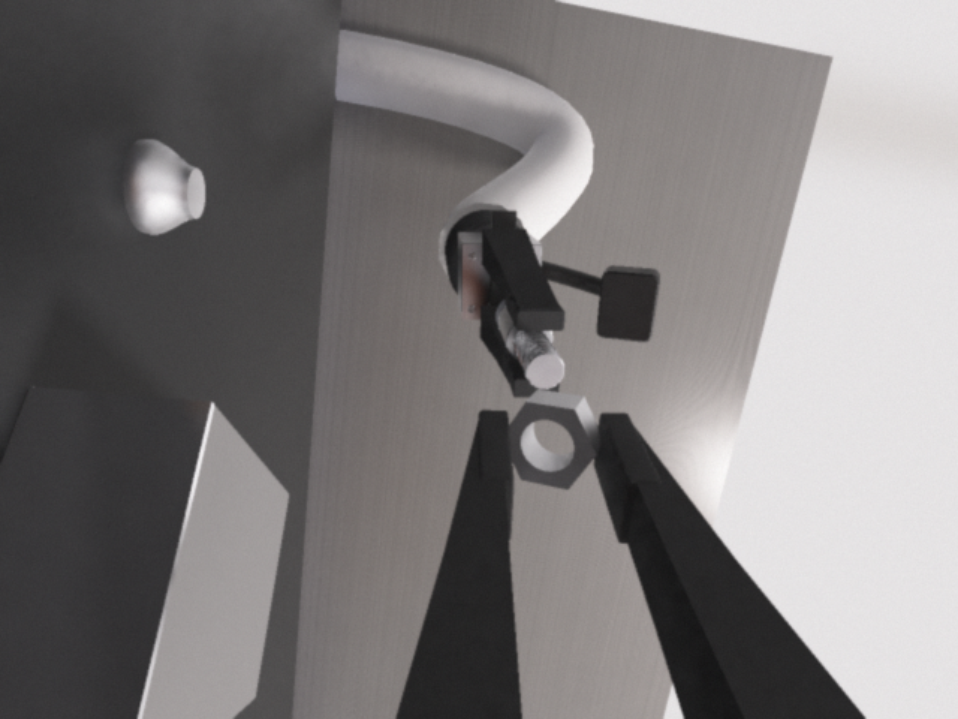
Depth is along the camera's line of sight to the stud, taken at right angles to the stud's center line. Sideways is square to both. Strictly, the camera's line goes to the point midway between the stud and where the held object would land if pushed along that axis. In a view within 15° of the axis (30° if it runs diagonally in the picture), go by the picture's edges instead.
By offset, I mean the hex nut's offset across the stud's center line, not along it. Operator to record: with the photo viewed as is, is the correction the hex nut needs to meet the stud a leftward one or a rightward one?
Rightward
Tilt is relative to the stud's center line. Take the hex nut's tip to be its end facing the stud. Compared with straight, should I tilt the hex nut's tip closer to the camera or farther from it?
Closer to the camera.
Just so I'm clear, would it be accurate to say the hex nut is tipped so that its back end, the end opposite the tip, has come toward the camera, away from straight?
Yes
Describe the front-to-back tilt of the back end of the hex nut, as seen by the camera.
Leaning toward the camera
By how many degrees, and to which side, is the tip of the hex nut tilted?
20.4° to the right
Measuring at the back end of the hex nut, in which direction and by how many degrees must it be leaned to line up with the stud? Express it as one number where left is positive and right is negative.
-20.4°
